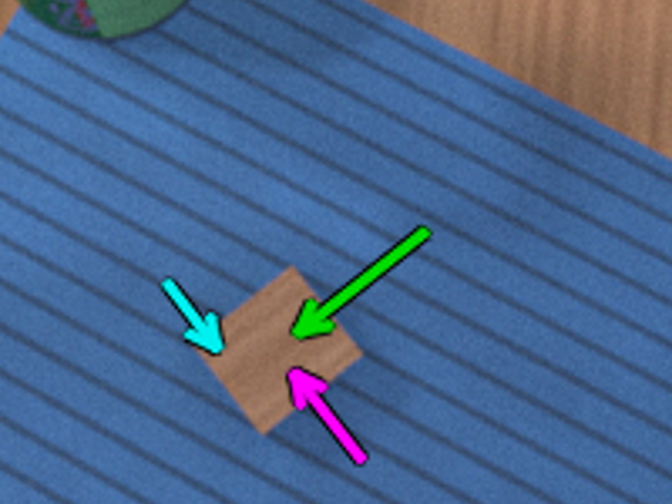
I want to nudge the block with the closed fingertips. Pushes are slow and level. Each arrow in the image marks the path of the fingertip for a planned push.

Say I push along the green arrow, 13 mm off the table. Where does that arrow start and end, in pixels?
From (424, 232) to (299, 331)

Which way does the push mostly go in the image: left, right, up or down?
left

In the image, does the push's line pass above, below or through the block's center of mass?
Through it

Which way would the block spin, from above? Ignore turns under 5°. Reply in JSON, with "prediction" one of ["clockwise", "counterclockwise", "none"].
{"prediction": "none"}
